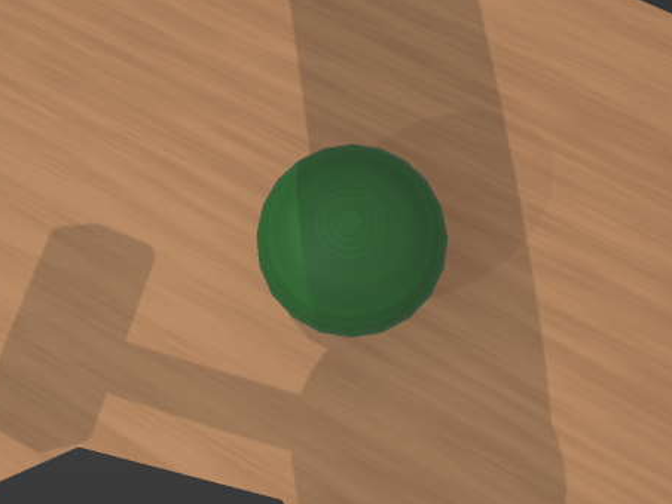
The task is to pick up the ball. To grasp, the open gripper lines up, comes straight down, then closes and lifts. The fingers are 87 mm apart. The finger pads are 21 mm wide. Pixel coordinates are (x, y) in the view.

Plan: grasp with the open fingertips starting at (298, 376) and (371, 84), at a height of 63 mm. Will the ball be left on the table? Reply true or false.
true
